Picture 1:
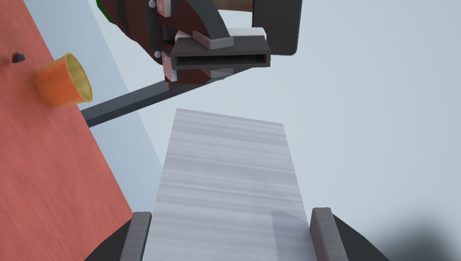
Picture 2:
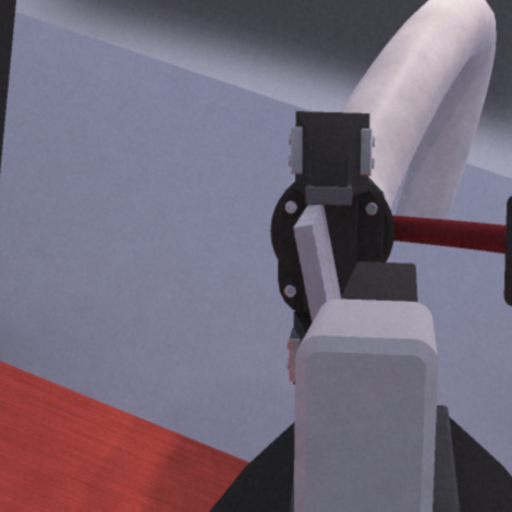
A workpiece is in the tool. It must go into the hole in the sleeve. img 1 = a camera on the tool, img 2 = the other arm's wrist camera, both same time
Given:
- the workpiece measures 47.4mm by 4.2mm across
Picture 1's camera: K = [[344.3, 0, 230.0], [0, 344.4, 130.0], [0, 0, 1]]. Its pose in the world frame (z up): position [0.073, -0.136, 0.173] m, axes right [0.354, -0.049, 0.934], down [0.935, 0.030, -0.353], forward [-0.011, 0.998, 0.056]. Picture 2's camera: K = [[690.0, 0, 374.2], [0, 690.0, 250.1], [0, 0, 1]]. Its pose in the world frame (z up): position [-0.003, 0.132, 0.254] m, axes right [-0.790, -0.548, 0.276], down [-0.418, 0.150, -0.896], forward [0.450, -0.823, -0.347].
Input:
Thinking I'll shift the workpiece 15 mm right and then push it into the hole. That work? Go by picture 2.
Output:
Not yet. Swing the workpiece's tail end 5.4 degrees right, pivoting on its leading end. Turn it 11.5 degrees counterclockwise, as seen from its tail end. Then make that move, and slide it straight in.
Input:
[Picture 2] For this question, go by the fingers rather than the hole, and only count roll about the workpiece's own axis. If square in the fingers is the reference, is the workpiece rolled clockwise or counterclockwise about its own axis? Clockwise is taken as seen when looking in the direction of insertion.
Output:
Clockwise
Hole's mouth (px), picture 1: (220, 60)
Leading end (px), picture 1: (229, 119)
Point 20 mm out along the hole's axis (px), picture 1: (220, 72)
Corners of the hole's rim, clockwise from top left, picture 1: (174, 56), (266, 54), (266, 63), (175, 65)
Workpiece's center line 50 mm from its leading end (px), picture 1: (231, 202)
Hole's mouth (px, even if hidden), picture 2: (381, 424)
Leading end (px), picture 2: (323, 332)
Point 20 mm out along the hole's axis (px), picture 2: (386, 382)
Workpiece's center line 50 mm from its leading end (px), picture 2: (327, 288)
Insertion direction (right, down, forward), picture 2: [-0.05, 0.15, -0.99]
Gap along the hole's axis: 41 mm
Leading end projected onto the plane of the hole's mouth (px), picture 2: (291, 400)
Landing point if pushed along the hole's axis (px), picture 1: (228, 85)
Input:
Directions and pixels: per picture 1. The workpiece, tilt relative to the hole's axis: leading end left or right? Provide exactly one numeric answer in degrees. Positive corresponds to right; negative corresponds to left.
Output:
0.5
